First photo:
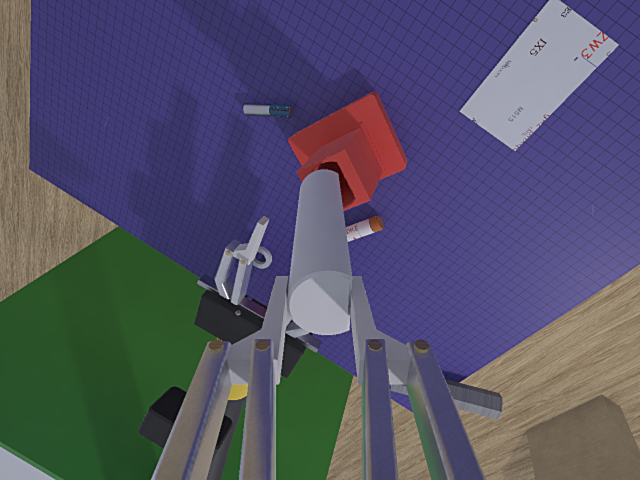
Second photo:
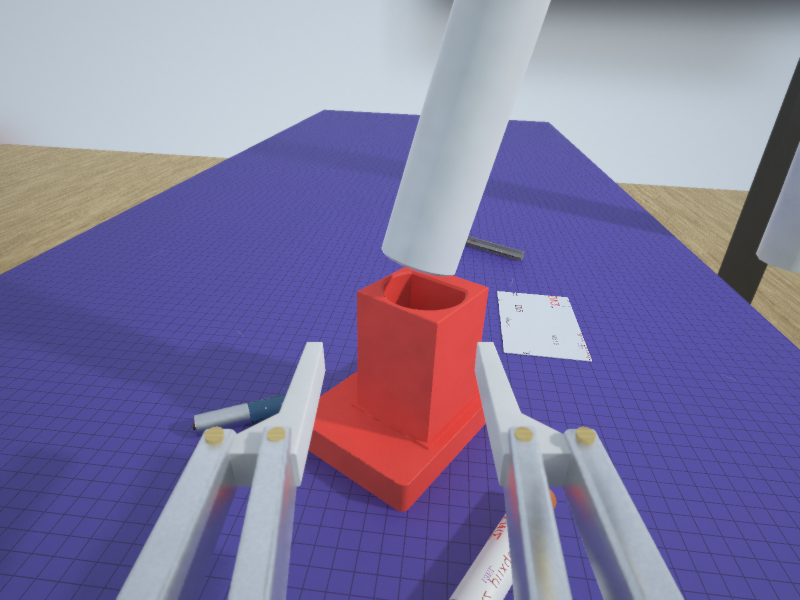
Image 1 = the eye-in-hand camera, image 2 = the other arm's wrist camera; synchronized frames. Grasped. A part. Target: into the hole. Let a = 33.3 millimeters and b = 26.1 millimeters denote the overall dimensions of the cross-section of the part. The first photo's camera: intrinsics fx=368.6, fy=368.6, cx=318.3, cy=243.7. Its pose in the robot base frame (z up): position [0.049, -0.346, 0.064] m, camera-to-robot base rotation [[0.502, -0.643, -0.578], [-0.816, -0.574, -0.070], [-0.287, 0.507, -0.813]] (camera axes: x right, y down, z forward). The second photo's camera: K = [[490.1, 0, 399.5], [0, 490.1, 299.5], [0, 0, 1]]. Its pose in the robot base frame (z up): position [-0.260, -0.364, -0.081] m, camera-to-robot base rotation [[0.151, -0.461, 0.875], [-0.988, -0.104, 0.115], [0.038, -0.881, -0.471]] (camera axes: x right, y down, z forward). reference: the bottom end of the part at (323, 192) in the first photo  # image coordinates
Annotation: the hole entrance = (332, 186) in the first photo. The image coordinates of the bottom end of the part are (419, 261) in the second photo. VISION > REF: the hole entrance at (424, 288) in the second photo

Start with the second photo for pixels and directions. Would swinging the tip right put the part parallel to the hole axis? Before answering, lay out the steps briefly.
Tip at (419, 261)
50 mm back along its center line: (458, 140)
If it were straight, that would be at (426, 137)
The difference has a component of 32.1 px right
At about 2.67 px/mm, that's 32.1 / 2.67 = 12.0 mm
Its tail end leans asin(12.0 / 50) = 14° that way, so its tip points left
=> Yes
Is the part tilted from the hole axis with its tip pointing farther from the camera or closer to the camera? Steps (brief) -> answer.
If it were straight, the part would be seen about 66° from end-on
It's seen about 76° from end-on
Its tail end leans 76 - 66 = 10° farther from the camera, so its tip points closer to the camera
=> Closer
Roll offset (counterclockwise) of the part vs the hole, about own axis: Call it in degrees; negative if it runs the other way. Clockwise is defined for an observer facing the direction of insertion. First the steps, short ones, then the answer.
Across its tip, its midline runs from (394, 257) to (442, 265)
Matched to the hole, that would run from (403, 263) to (433, 260)
So it's rolled about 29° clockwise
=> -29
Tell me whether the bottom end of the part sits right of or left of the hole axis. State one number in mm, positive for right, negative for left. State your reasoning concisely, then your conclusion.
Tip at (419, 261), hole at (424, 288)
Gap along the axis ≈ 12.9 mm
Pushed straight in, it lands at (417, 289)
Its miss has a component of 6.7 px left
Scale that way ≈ 2.33 px/mm
Offset = 6.7 / 2.33 = 2.9 mm
=> -2.9
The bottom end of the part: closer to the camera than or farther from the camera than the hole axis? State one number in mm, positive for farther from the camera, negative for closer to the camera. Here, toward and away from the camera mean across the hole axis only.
-1.0
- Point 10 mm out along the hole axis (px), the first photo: (329, 191)
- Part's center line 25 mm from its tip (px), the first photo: (324, 207)
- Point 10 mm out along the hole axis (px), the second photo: (425, 267)
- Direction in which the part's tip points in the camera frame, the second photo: [-0.29, 0.90, 0.32]
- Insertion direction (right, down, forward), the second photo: [-0.04, 0.88, 0.47]
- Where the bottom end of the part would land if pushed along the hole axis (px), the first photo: (328, 185)
